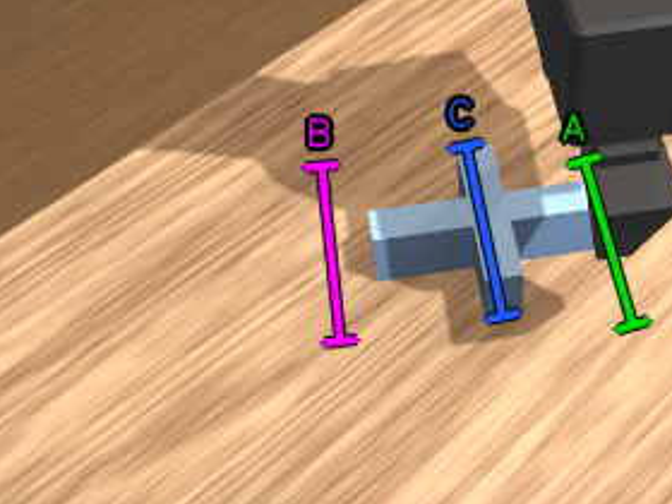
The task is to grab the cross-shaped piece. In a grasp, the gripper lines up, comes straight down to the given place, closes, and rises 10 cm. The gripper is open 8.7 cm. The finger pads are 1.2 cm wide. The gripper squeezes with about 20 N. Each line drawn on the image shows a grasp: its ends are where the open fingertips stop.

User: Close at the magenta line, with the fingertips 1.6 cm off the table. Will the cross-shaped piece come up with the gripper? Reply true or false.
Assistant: false
